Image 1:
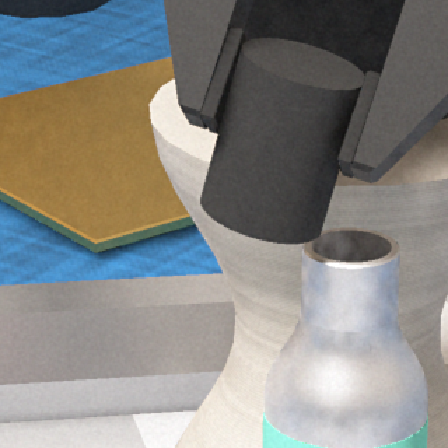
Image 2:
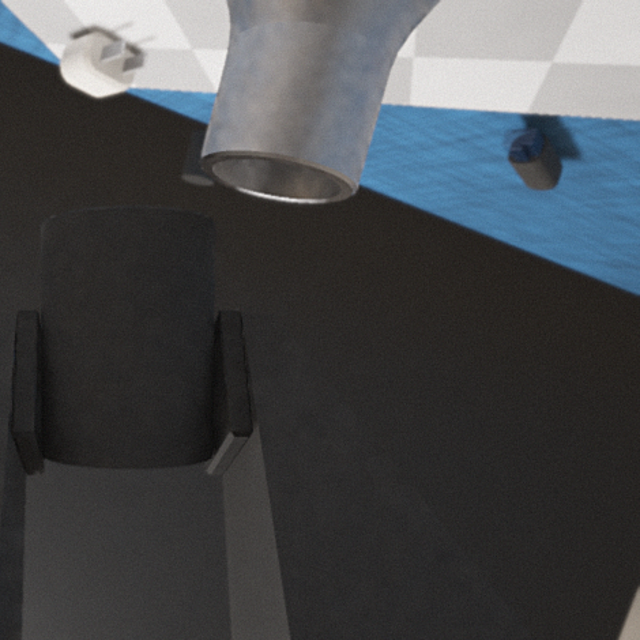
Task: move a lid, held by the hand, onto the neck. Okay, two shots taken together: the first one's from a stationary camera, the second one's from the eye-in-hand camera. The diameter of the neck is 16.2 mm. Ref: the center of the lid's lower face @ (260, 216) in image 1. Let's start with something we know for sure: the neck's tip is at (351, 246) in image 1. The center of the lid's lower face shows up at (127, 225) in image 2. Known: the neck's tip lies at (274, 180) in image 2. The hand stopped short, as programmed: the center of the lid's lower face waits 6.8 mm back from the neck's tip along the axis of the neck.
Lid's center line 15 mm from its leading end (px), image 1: (284, 132)
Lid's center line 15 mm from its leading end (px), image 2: (126, 353)
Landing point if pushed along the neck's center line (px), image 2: (141, 166)
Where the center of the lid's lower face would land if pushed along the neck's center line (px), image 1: (259, 255)
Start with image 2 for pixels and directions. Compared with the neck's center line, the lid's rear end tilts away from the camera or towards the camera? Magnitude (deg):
2 deg towards
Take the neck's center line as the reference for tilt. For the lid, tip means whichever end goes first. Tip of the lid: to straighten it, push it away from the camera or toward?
Toward
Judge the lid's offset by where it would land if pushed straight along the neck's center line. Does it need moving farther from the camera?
No.
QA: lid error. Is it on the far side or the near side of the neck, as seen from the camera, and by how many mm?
Far side, 5.9 mm
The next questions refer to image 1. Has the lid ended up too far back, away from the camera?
No
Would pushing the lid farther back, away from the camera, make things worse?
No
